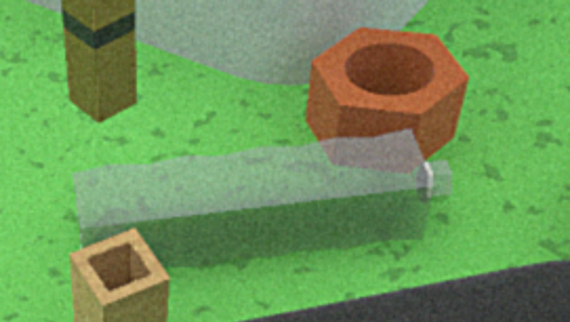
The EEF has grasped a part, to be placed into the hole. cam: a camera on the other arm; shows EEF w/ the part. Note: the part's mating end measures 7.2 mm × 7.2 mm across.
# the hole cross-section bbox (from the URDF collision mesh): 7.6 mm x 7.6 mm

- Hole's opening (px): (119, 266)
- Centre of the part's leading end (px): (102, 102)
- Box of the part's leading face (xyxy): [67, 80, 138, 125]
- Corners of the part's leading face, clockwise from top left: (67, 101), (106, 80), (138, 103), (98, 125)
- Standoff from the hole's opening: 20 mm
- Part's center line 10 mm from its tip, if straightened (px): (101, 42)
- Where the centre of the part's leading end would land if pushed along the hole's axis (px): (105, 204)
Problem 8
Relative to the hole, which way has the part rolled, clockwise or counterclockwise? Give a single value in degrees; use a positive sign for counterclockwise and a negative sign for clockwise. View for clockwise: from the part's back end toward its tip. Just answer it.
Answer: 12
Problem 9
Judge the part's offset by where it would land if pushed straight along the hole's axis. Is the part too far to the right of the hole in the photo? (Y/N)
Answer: N
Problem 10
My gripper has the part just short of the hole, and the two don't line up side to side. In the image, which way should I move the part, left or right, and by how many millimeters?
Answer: Right, 2 mm
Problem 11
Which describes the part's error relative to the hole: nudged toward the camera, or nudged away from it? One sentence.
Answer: It's nudged away from the camera.
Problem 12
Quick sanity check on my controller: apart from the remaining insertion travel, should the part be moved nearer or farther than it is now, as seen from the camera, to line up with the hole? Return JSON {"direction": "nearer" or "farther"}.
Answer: {"direction": "nearer"}
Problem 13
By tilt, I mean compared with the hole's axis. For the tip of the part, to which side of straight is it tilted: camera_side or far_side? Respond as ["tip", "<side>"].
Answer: ["tip", "camera_side"]
